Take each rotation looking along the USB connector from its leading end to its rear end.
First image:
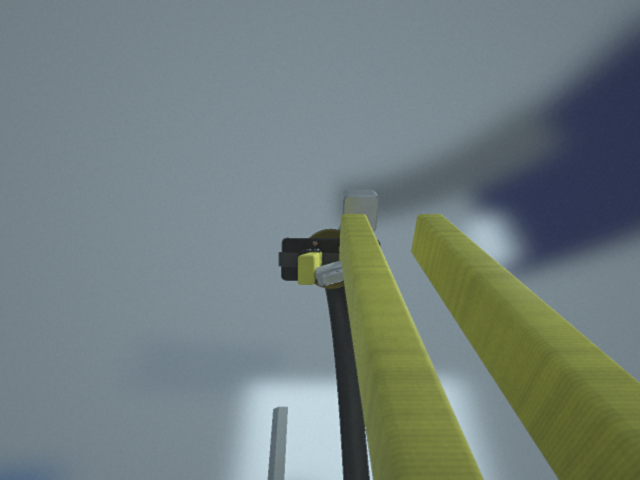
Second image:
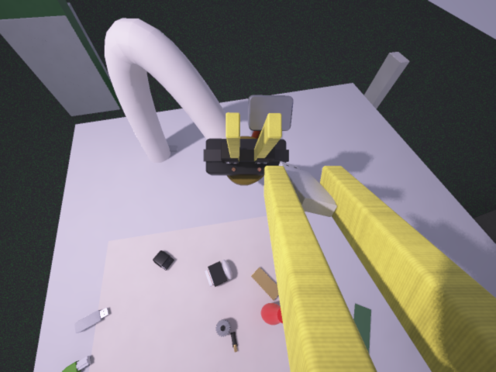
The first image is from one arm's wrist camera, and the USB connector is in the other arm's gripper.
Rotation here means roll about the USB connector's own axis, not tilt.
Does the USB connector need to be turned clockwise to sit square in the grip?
Yes

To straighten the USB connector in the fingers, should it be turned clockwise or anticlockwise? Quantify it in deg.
Clockwise, 17°
